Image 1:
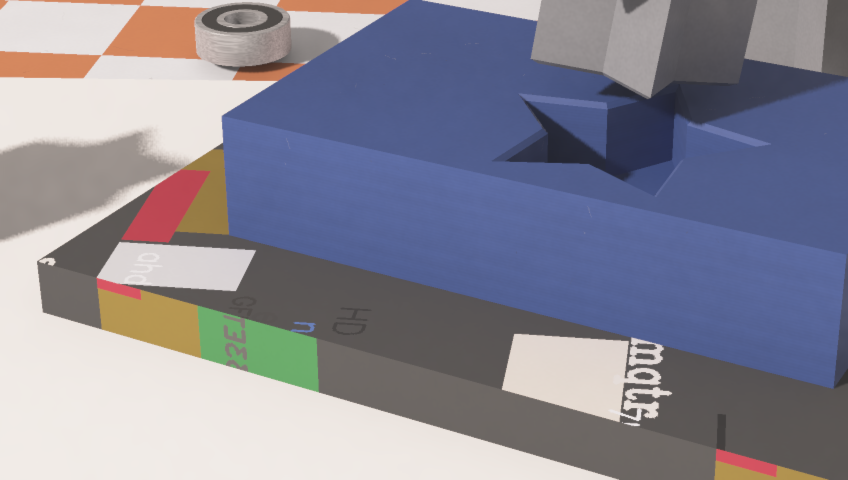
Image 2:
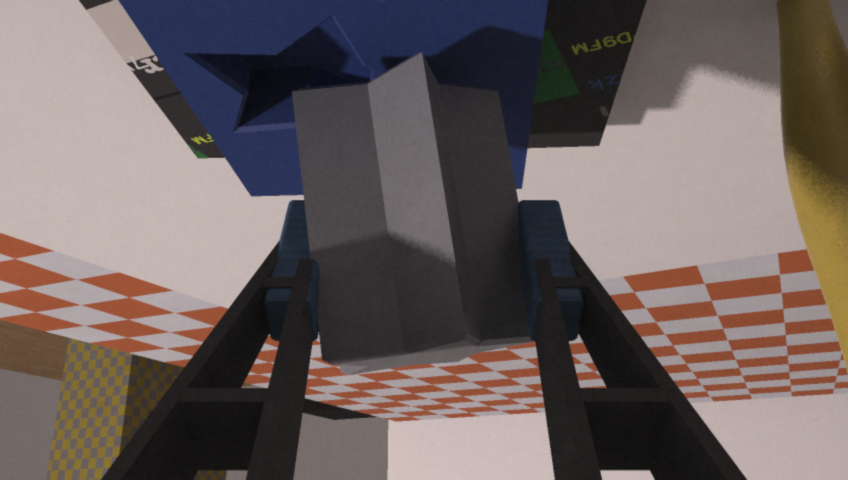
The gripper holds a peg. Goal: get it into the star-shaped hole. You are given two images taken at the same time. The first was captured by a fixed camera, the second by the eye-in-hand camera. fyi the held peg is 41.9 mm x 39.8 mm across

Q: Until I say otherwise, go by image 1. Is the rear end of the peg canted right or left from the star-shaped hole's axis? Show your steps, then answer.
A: Leading end at [628, 64]
10 mm back along its center line: [637, 16]
If it were straight, that would be at [629, 17]
The difference has a component of 8.0 px right
At about 5.12 px/mm, that's 8.0 / 5.12 = 1.6 mm
Its rear end leans asin(1.6 / 10) = 9° that way, so its leading end points left
Answer: Right
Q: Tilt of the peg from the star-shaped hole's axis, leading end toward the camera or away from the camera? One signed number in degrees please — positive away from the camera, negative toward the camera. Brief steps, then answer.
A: If it were straight, the peg would be seen about 68° from end-on
It's seen about 73° from end-on
Its rear end leans 73 - 68 = 5° away from the camera, so its leading end points toward the camera
Answer: -5
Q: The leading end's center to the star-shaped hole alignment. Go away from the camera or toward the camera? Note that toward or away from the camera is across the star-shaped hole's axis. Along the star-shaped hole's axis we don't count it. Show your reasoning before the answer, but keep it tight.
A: Image 1: leading end at [628, 64], star-shaped hole at [622, 133]
Image 2: leading end at [390, 102], star-shaped hole at [314, 93]
Let g be the gap along the axis, d the offset away from image 1's camera, and s the offset to the right in image 1
s ≈ 0.5 mm
In image 1 it looks 13.8 mm out along the axis: 0.92 g + 0.4 d = 13.8
In image 2 it looks 15.3 mm across the axis (right is positive): 0.81 d + 0.58 s = 15.3
Solving: g = 6.9 mm, d = 18.5 mm
Answer: Toward
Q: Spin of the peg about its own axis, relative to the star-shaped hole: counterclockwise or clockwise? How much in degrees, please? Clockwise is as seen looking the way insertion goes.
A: Clockwise, 2°
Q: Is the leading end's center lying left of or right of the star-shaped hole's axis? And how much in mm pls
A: Right, 0.5 mm
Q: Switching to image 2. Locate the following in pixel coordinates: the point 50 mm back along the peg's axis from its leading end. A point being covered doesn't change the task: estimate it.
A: [426, 347]
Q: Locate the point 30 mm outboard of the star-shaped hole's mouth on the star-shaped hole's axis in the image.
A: [307, 222]
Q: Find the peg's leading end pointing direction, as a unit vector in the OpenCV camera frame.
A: [-0.14, -0.96, 0.24]
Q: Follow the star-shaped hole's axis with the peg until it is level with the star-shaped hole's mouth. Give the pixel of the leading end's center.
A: [390, 73]
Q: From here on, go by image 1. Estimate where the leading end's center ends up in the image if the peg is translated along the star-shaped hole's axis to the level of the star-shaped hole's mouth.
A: [626, 96]
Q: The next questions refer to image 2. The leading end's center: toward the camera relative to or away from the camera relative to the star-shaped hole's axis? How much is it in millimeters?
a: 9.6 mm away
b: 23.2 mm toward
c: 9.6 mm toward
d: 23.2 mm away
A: c
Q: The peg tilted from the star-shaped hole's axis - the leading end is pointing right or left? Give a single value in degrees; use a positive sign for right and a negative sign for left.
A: -9
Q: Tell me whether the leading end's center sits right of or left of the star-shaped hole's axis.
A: Right
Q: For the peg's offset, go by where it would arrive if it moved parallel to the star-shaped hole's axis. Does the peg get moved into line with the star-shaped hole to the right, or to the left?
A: left
